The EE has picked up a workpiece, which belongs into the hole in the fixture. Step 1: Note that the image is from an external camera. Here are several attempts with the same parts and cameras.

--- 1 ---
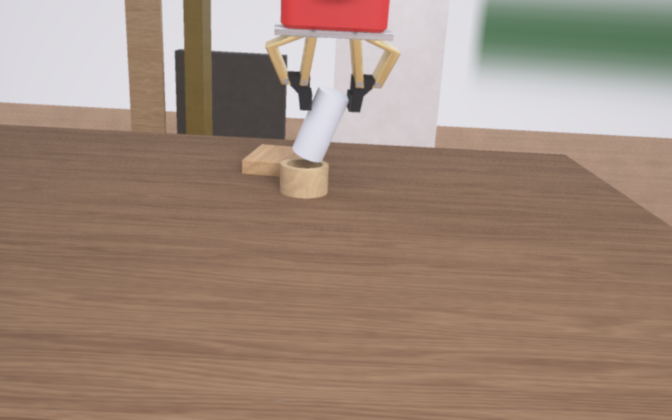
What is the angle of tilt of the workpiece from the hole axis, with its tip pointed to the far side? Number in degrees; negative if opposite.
7
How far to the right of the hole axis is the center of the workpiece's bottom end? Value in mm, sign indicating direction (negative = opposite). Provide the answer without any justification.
2.1
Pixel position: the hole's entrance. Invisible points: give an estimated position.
[304, 163]
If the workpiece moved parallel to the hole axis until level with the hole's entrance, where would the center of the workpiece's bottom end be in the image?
[307, 163]
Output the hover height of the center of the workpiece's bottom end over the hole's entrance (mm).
8.9

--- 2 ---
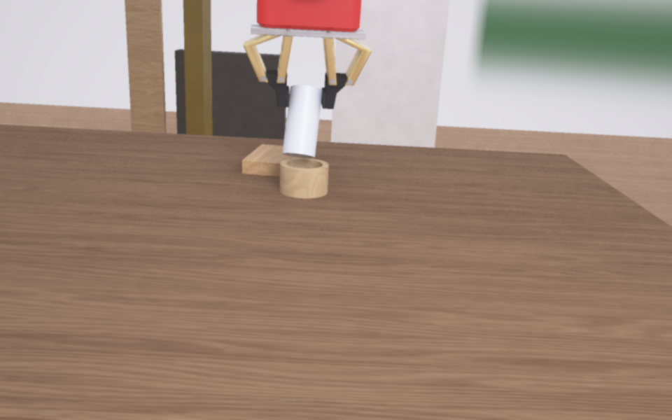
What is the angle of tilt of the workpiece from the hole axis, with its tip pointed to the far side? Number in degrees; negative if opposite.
-21
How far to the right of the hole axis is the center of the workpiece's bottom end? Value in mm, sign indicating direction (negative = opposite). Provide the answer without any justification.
-5.6
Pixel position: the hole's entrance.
[304, 163]
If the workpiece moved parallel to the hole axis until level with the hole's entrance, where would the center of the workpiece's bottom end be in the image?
[298, 163]
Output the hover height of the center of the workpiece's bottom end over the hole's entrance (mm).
7.5

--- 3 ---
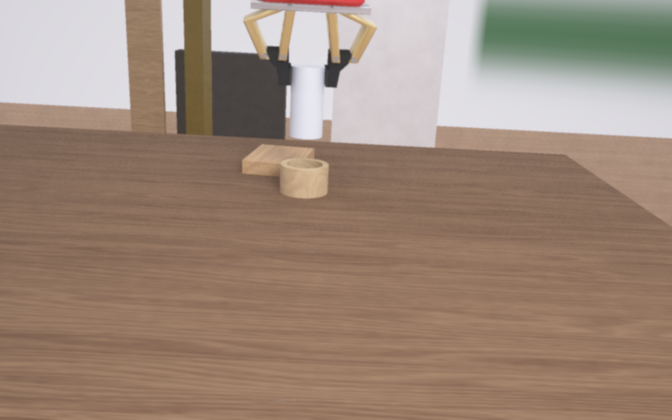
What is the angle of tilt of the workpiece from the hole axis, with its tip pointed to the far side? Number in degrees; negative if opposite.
0
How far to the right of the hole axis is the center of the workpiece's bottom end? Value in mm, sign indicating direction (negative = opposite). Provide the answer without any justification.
0.0
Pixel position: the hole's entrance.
[304, 163]
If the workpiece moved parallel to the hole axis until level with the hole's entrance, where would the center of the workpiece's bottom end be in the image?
[304, 163]
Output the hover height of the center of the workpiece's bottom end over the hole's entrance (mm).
25.5

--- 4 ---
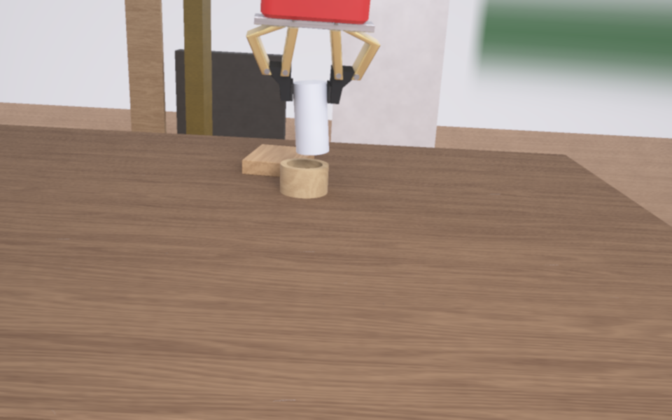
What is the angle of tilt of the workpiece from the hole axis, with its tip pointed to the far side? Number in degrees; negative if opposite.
1
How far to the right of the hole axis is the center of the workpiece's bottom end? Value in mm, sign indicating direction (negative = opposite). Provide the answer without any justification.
6.6
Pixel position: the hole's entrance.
[304, 163]
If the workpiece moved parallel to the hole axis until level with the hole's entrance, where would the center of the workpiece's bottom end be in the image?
[312, 165]
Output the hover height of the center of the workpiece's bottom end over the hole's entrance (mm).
13.0

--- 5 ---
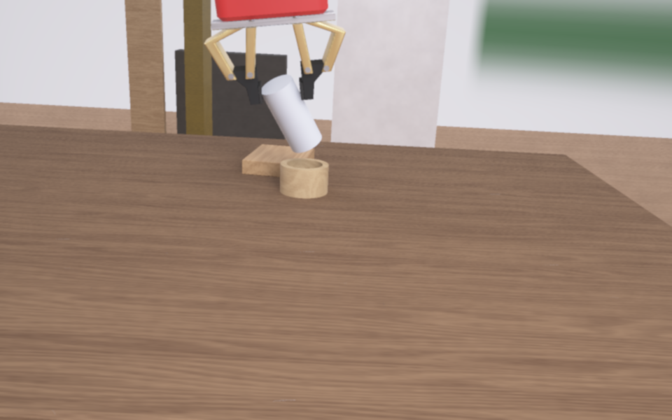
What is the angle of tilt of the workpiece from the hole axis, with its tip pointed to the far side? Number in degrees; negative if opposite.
19
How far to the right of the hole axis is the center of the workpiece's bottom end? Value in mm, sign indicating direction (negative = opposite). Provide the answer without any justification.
1.0
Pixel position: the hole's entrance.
[304, 163]
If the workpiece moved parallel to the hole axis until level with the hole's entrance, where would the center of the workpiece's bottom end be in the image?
[305, 165]
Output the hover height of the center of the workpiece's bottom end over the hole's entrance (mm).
20.9

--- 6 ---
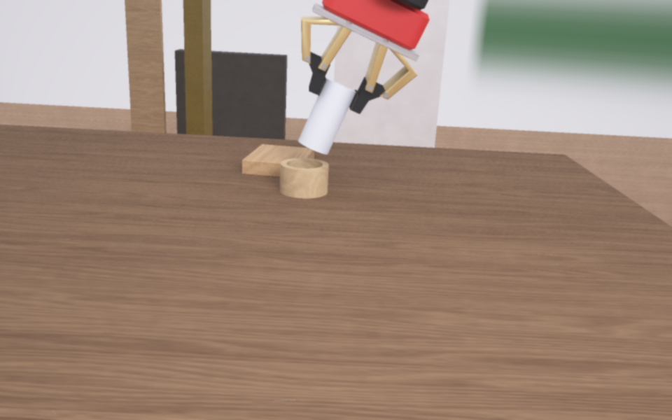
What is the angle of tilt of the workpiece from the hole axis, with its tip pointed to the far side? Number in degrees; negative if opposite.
-4
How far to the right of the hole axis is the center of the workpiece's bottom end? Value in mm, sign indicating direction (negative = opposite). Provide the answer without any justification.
6.9
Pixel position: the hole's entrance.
[304, 163]
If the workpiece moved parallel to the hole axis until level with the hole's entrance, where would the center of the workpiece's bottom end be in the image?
[312, 163]
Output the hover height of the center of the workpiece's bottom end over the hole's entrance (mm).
14.5

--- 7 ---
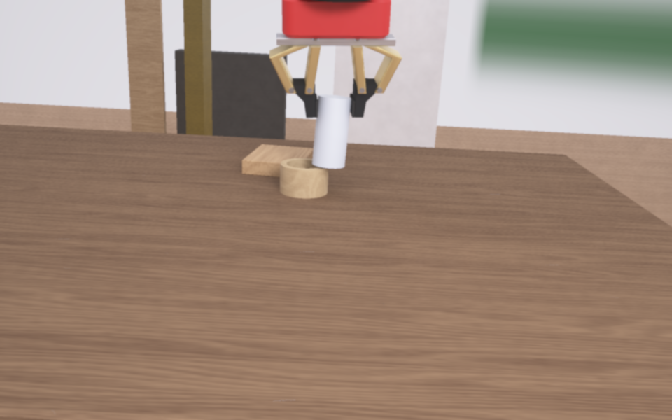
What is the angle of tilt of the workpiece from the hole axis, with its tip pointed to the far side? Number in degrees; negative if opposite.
-2
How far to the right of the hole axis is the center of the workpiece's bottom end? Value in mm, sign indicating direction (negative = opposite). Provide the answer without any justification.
21.2
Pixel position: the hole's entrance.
[304, 163]
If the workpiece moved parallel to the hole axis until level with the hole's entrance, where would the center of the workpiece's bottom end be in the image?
[328, 165]
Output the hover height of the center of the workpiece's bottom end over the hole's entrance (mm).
1.1

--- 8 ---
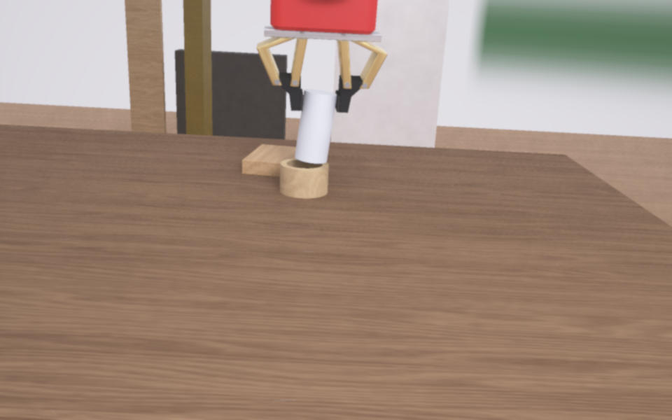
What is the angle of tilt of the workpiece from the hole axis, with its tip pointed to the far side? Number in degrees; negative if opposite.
-1
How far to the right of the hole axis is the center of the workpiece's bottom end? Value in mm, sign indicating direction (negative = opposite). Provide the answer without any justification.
5.3
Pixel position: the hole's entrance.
[304, 163]
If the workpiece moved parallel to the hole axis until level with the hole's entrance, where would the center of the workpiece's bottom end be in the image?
[310, 163]
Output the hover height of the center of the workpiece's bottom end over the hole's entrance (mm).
3.9
